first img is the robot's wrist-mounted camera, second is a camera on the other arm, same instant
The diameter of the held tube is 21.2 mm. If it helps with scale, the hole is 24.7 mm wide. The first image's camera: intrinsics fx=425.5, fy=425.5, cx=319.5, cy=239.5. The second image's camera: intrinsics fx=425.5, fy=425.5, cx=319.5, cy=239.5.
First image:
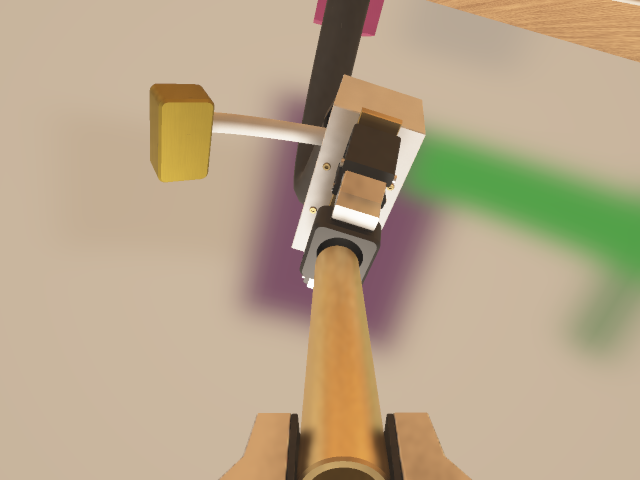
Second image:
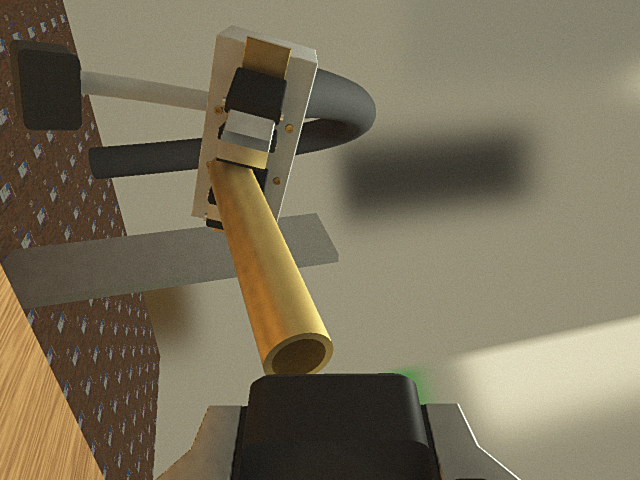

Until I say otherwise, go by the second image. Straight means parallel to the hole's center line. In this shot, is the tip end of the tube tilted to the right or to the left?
It's tilted to the right.
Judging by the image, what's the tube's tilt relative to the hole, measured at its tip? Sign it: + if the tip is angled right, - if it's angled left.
19°
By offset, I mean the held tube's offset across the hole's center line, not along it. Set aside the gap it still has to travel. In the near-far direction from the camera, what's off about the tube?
It's too near the camera.
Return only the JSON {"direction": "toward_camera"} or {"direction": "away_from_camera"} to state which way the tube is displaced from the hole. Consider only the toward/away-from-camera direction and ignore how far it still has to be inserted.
{"direction": "toward_camera"}
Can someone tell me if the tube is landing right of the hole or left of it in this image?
It's landing left of it.
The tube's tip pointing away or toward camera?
toward
